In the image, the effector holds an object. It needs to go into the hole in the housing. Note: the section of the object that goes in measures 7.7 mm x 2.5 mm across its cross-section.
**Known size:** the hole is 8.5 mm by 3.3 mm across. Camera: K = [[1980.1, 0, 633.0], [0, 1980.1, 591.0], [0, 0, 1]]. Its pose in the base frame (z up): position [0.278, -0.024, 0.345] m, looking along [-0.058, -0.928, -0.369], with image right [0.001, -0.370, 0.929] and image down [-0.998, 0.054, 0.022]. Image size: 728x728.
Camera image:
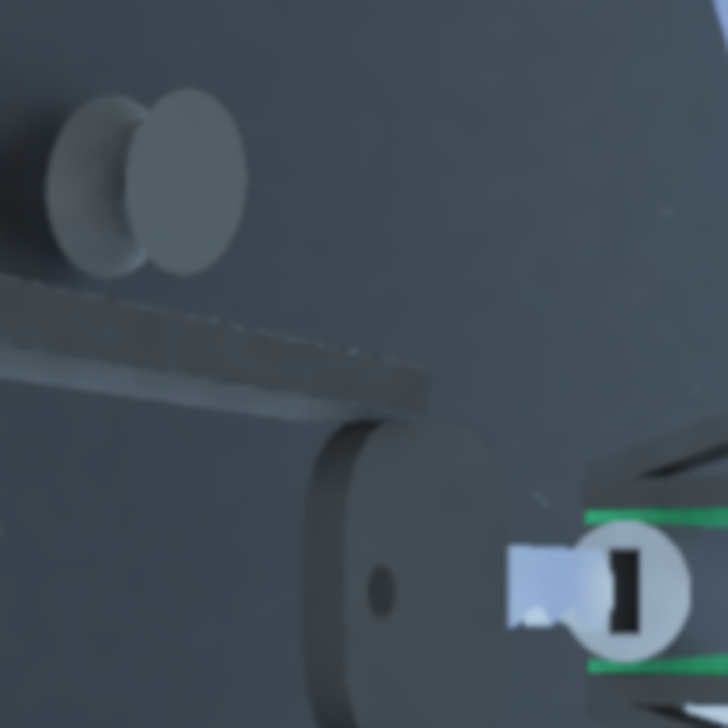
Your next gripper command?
It's lined up and straight, so push it straight in.
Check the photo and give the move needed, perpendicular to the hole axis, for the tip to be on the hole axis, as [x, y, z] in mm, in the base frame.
[0.0, 0.0, -0.3]
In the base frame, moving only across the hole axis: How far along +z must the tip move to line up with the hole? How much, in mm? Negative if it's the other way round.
0
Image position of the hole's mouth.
x=624, y=591
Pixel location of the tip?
x=601, y=591
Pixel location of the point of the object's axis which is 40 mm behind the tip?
x=387, y=591
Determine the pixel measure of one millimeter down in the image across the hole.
10.3
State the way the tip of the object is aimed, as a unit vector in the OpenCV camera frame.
[0.39, 0.00, 0.92]
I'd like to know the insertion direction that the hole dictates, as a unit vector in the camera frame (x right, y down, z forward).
[0.39, 0.00, 0.92]
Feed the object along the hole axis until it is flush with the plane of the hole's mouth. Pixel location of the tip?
x=627, y=591
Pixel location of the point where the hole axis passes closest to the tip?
x=598, y=591
